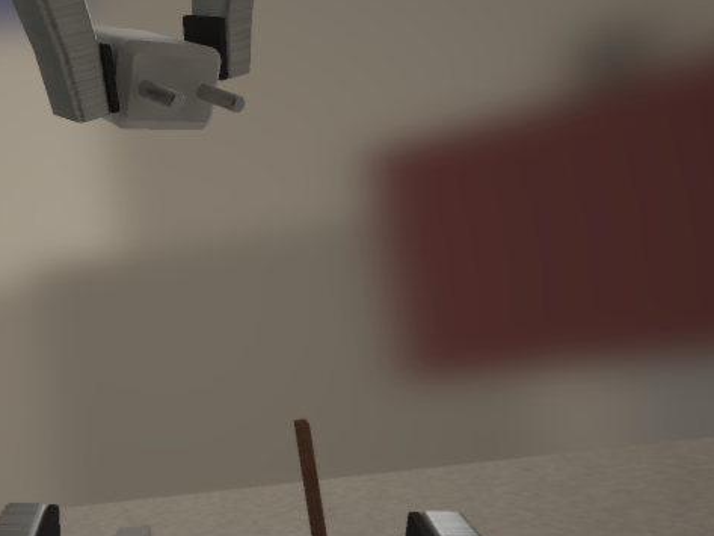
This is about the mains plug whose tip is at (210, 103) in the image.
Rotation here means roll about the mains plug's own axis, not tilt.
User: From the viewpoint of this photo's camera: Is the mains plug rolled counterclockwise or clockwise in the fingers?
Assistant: clockwise
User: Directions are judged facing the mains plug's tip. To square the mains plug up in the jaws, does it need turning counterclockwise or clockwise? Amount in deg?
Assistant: counterclockwise, 14.3°
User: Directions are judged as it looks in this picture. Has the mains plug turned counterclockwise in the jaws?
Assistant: no
